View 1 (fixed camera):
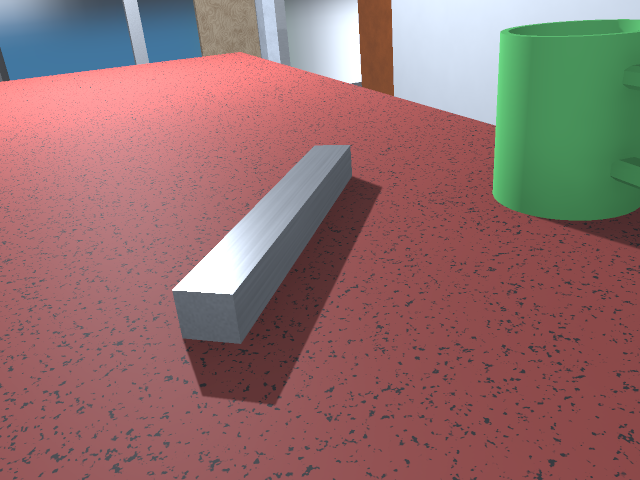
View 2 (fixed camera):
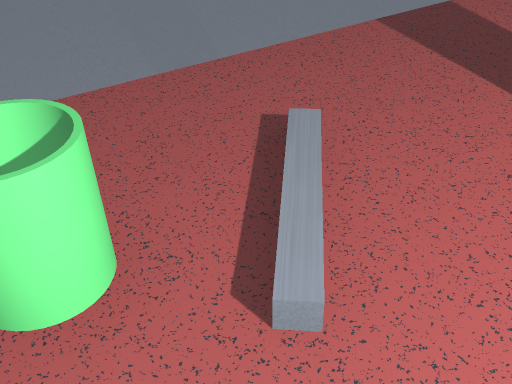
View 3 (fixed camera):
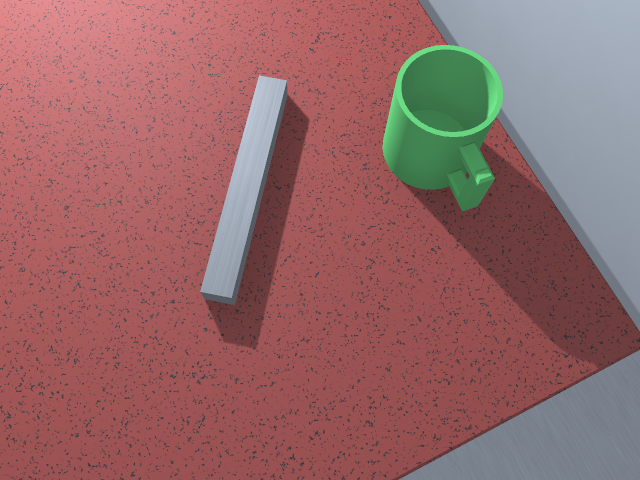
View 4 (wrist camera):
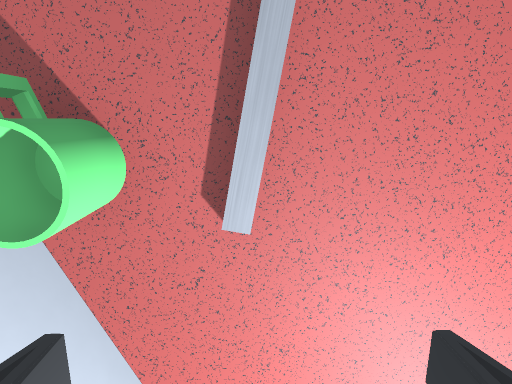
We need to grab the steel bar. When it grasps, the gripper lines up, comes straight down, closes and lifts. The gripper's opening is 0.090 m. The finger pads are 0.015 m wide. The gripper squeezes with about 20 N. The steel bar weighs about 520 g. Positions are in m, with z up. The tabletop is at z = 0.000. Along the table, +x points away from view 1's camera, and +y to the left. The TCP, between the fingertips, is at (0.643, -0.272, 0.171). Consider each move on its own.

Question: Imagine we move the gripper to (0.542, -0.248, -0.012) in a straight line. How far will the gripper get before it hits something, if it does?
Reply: About 0.197 m

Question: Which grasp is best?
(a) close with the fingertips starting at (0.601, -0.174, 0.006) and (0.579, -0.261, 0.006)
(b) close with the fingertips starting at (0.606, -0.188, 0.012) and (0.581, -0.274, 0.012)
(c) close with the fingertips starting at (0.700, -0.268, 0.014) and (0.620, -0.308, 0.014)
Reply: (b)

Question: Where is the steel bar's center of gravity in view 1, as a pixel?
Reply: (288, 216)

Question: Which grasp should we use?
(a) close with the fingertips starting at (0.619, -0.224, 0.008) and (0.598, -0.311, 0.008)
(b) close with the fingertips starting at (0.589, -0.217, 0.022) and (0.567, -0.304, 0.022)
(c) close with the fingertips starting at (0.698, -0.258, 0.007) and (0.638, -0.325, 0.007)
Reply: (a)

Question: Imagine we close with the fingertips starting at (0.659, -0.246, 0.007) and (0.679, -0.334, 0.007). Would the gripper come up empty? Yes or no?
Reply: Yes

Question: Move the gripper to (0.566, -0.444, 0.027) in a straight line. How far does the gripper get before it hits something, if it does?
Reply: About 0.190 m

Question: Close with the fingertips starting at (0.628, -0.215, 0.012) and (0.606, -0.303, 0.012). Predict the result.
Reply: It's held firmly, and lifts cleanly.

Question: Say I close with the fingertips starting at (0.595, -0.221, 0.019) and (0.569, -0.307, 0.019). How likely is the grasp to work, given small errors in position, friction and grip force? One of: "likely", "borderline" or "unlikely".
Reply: borderline

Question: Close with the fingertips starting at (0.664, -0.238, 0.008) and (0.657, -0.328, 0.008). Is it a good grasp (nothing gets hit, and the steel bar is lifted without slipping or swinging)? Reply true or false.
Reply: false
